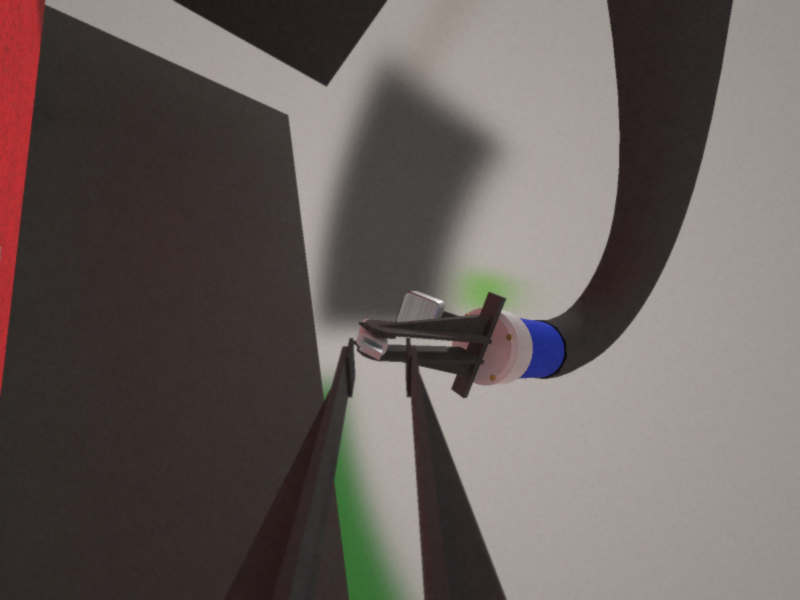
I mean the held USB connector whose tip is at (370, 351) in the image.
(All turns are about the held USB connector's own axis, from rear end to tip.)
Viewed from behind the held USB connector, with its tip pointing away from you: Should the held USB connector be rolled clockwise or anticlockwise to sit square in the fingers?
Clockwise
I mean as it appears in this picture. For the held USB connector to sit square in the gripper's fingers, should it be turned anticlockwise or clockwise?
Anticlockwise
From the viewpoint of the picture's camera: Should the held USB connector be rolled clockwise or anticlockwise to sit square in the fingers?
Anticlockwise
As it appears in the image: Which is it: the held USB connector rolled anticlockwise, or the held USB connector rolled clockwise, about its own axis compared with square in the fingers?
Clockwise
